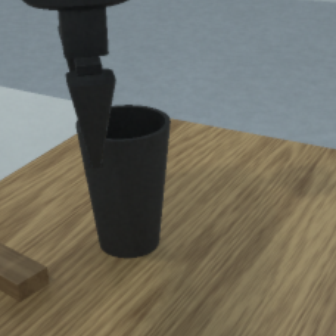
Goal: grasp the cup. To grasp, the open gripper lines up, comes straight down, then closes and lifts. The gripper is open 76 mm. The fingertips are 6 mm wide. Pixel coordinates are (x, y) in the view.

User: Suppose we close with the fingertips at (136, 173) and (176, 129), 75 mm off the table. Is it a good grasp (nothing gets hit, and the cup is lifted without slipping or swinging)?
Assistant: No.
